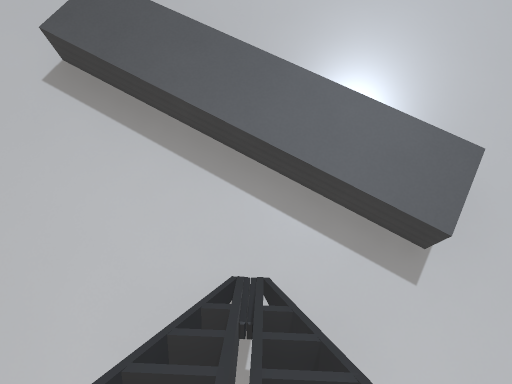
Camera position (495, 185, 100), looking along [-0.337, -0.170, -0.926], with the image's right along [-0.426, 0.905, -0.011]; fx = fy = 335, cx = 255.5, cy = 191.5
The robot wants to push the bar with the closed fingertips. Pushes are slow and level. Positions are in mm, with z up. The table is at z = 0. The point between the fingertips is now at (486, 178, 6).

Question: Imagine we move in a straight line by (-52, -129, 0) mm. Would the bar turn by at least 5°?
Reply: No.
